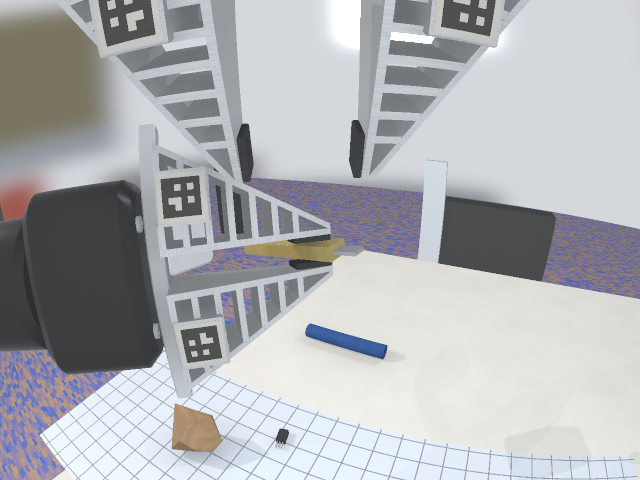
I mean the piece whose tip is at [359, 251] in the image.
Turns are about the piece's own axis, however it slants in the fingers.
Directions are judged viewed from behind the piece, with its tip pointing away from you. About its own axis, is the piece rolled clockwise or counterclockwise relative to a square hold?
Clockwise
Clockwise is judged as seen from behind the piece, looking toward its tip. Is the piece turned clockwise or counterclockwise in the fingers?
Clockwise
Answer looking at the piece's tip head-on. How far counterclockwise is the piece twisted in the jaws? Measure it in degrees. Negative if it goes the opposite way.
12
